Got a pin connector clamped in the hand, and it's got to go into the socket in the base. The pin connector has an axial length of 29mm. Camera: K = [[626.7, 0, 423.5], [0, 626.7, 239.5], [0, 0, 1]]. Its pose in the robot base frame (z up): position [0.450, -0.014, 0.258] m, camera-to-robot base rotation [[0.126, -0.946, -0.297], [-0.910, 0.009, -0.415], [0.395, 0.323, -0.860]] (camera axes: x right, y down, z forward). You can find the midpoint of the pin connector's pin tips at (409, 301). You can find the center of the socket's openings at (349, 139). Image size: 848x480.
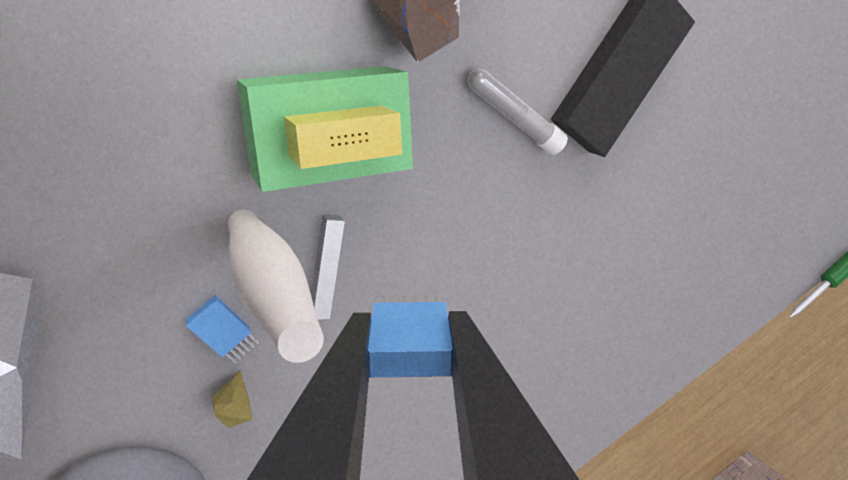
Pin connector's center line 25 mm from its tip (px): (410, 353)
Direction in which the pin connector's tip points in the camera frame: [-0.03, -0.33, 0.95]
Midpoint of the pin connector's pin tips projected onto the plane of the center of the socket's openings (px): (317, 201)
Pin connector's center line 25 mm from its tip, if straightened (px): (455, 351)
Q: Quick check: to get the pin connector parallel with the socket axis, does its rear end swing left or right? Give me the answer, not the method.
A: Right
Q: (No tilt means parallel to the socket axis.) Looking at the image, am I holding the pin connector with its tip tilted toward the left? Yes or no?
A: No
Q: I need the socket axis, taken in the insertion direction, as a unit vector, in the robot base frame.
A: [0.00, 0.00, -1.00]
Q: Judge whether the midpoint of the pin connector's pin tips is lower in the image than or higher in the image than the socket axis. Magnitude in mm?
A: Lower, 21 mm
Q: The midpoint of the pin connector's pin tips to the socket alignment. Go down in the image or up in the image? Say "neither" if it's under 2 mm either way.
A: Up
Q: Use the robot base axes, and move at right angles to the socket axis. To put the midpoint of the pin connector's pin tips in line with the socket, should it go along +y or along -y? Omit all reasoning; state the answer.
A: -y
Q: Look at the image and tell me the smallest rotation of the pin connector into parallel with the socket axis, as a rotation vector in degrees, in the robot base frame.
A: [22, 1, 0]
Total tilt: 21.8°
